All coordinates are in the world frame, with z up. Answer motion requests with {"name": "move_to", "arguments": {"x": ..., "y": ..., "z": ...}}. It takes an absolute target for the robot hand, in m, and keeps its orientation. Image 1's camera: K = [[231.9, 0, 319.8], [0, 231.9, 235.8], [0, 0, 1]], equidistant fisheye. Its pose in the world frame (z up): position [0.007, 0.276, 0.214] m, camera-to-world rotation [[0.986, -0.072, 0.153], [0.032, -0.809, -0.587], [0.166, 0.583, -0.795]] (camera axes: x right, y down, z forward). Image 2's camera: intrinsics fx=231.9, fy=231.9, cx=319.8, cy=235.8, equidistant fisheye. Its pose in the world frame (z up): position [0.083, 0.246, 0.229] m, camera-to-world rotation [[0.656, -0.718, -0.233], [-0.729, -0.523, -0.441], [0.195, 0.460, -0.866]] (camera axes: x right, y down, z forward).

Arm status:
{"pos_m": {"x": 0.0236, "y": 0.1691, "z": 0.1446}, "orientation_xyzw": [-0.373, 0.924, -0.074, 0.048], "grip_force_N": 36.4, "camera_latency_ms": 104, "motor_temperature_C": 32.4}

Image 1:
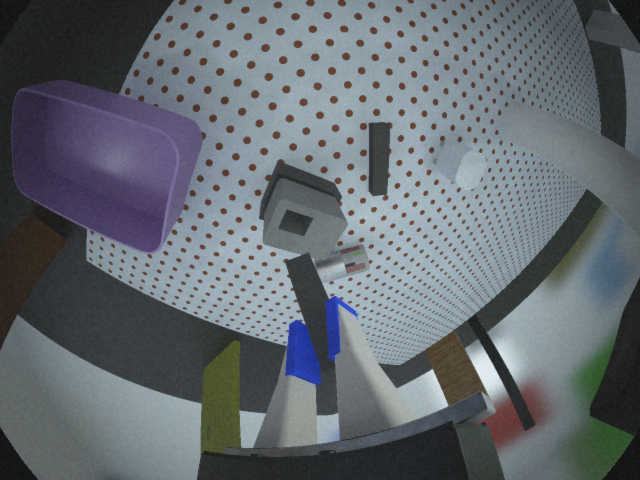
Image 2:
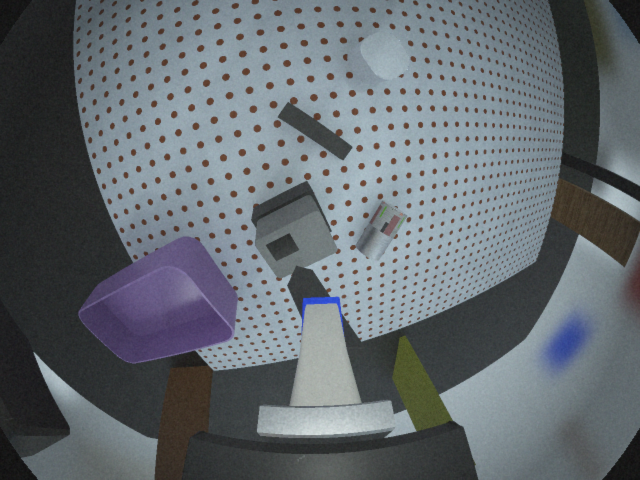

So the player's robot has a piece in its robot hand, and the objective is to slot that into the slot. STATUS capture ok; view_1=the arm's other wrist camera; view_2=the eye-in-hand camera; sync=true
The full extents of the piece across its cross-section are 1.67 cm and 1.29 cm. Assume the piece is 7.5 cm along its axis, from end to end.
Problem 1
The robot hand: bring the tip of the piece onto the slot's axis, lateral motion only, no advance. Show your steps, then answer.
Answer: Now at {"x": 0.0236, "y": 0.1691, "z": 0.1446}
Move by {"x": 0.0004, "y": 0.0131, "z": 0.0000}
x: 0.0236 + 0.0004 = 0.0240
y: 0.1691 + 0.0131 = 0.1822
z: 0.1446 + 0.0000 = 0.1446
Final answer: {"name": "move_to", "arguments": {"x": 0.0240, "y": 0.1822, "z": 0.1446}}
